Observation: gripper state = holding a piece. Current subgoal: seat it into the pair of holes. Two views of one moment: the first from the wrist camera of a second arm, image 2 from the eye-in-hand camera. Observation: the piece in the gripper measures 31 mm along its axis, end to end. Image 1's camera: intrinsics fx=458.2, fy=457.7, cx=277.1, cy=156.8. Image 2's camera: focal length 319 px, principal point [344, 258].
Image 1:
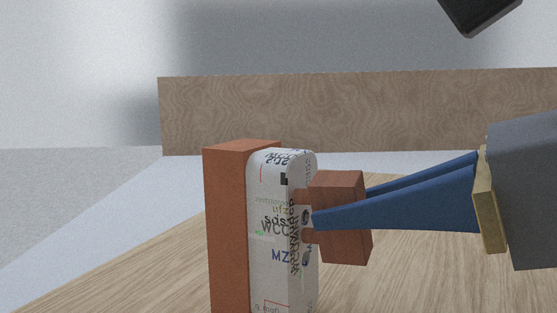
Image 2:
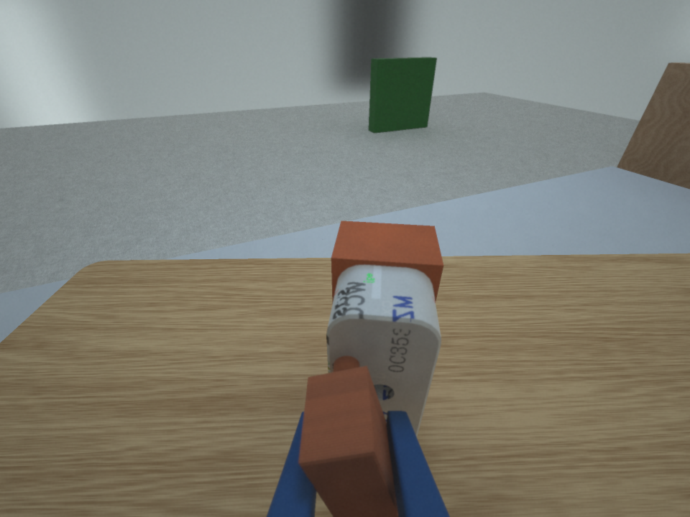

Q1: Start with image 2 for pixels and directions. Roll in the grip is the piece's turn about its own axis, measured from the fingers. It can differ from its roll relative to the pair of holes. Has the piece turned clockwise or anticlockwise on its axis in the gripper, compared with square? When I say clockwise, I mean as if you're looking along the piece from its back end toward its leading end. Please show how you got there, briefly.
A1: Across its leading end, its midline runs from [344, 388] to [367, 384]
Square in the fingers, that would run from [343, 386] to [367, 386]
So it's rolled about 15° anticlockwise
Final answer: Anticlockwise
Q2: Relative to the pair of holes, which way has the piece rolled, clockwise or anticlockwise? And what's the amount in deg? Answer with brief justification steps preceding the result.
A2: Across its leading end, its midline runs from [344, 388] to [367, 384]
Matched to the pair of holes, that would run from [343, 386] to [367, 386]
So it's rolled about 15° anticlockwise
Final answer: 15° anticlockwise
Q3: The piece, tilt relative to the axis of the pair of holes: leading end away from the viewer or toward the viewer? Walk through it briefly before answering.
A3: If it were straight, the piece would be seen about 57° from end-on
It's seen about 53° from end-on
Its back end leans 57 - 53 = 4° toward the viewer, so its leading end points away from the viewer
Final answer: Away
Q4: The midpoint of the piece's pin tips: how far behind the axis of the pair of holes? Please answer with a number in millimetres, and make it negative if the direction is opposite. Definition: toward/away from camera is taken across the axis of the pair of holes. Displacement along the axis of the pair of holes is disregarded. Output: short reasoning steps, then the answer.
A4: Image 2: leading end at [355, 386], pair of holes at [378, 411]
Image 1: leading end at [299, 216], pair of holes at [305, 238]
Let g be the gap along the axis, d the offset away from image 2's camera, and s the offset to the right in image 2
s ≈ -7.7 mm
In image 2 it looks -6.1 mm out along the axis: 0.87 g + 0.5 d + 0.02 s = -6.1
In image 1 it looks -9.5 mm across the axis (down is positive): 0.91 d - 0.4 s = -9.5
Solving: g = 1.1 mm, d = -13.8 mm
Final answer: -13.8
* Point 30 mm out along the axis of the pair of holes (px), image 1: [364, 249]
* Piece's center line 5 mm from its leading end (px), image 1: [309, 216]
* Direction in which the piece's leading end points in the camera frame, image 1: [-0.91, 0.02, 0.42]
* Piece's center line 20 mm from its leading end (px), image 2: [358, 455]
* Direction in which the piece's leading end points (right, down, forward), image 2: [-0.01, -0.51, 0.86]
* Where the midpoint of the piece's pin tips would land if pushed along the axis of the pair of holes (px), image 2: [355, 383]
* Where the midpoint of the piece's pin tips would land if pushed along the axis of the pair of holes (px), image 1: [297, 215]
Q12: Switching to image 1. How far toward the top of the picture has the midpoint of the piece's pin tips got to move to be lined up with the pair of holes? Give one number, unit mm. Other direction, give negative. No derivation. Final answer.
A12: -9.8
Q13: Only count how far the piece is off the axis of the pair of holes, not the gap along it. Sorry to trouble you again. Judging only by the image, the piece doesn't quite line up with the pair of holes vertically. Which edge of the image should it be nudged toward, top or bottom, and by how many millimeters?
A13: Bottom, 9.8 mm
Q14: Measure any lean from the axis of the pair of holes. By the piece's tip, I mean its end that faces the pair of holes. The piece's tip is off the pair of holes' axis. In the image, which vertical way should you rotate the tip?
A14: Up
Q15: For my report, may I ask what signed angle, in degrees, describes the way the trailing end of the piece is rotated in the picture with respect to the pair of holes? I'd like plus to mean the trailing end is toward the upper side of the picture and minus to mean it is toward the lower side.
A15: +7°
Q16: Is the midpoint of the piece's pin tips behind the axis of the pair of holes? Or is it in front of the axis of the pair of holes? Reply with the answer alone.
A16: In front
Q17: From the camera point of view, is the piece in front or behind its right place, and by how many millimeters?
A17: In front, 12.3 mm
